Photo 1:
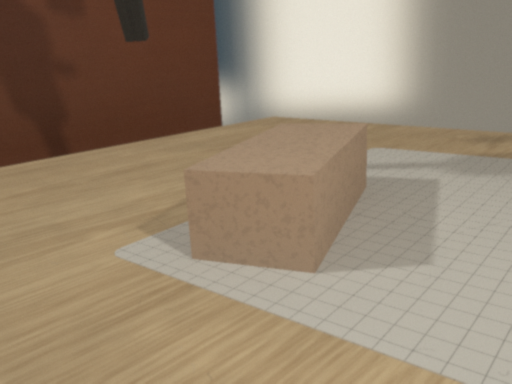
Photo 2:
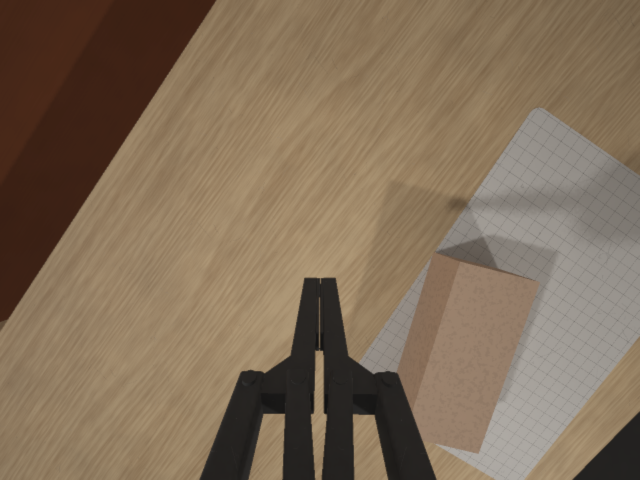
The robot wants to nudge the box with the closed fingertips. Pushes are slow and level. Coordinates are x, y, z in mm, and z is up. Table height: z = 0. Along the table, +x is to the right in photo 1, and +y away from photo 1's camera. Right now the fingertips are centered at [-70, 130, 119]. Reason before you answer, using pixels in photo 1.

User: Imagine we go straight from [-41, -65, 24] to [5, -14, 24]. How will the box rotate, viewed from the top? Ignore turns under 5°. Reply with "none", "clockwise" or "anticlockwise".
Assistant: Center of mass: [294, 179]
Path: [126, 242] to [231, 204]
The line of the push goes through the center of mass.
That leaves almost no lever to turn it.
Answer: none
